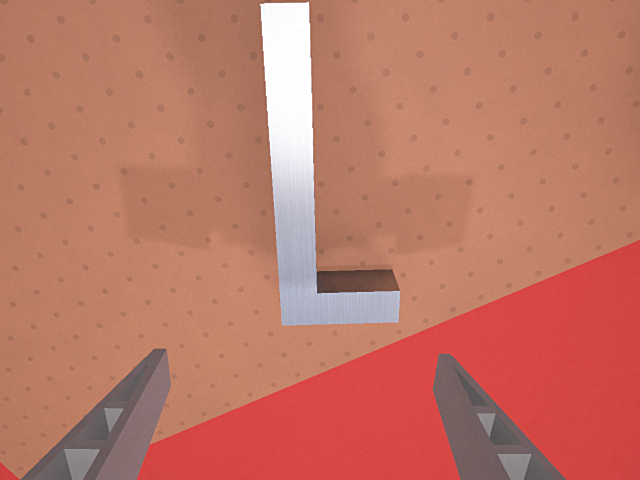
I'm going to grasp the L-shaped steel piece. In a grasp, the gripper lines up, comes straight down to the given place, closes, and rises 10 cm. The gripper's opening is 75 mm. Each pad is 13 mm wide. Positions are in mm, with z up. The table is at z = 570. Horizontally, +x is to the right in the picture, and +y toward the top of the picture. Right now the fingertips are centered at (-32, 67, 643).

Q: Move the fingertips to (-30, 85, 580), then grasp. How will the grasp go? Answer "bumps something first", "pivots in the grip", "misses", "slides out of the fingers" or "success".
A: success

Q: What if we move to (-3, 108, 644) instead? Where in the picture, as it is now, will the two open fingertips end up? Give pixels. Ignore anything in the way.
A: (263, 233) and (569, 240)

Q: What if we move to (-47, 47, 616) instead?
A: (155, 363) and (368, 366)

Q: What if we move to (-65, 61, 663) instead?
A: (9, 444) and (319, 448)
